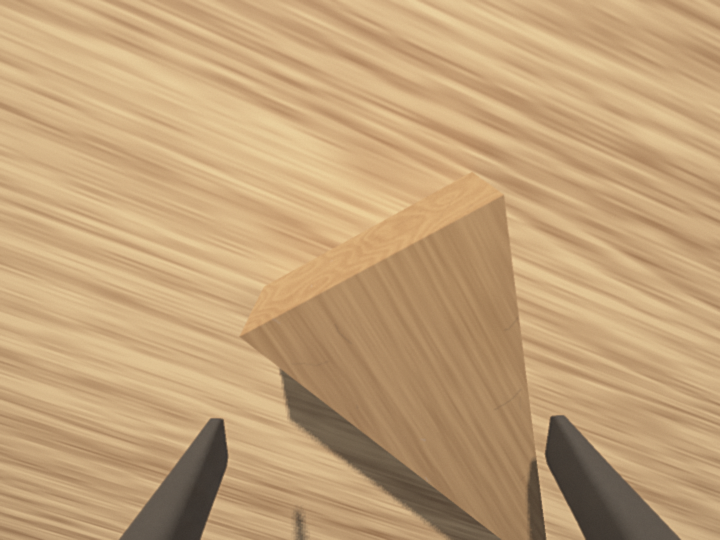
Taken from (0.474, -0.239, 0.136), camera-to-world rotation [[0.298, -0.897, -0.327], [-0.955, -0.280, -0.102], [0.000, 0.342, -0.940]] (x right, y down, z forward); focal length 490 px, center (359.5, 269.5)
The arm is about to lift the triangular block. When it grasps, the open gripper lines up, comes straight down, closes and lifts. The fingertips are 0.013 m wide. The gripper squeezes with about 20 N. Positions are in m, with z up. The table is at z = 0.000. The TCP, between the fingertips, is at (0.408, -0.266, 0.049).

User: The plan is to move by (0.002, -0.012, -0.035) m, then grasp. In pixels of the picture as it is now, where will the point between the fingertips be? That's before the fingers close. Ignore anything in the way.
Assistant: (422, 361)

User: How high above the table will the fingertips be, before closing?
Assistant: 0.013 m

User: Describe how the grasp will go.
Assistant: It's held firmly, and lifts cleanly.
